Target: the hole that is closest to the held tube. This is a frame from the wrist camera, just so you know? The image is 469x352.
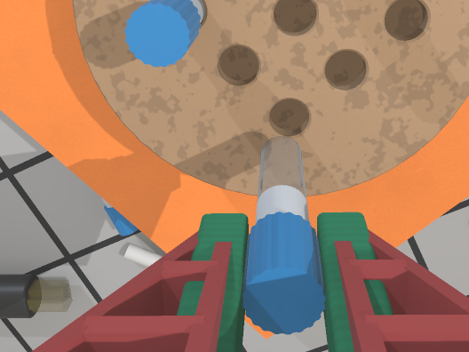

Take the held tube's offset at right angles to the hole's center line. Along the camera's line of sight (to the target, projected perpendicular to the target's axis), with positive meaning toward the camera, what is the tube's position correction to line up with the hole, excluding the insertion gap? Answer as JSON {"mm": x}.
{"mm": 4.3}

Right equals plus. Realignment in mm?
2.2 mm
